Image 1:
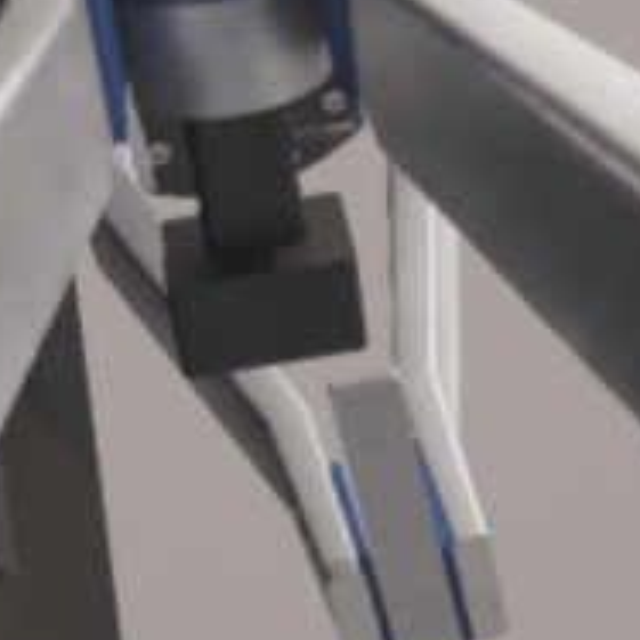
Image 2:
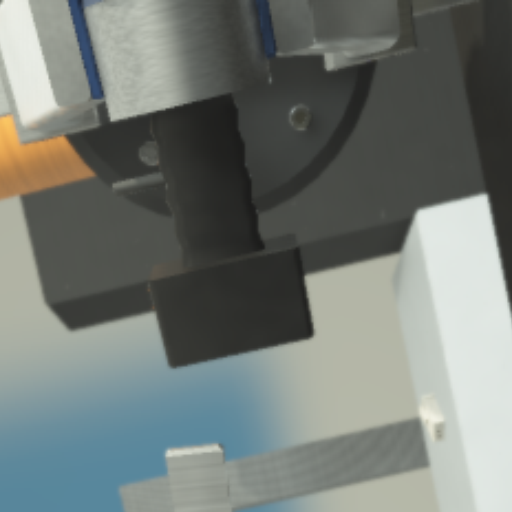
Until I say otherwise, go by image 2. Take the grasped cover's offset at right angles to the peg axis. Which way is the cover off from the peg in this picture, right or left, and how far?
Right, 7.7 mm
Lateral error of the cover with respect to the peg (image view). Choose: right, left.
Right
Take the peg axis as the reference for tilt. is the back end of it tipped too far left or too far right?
left
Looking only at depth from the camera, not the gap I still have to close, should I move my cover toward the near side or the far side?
Toward the near side.
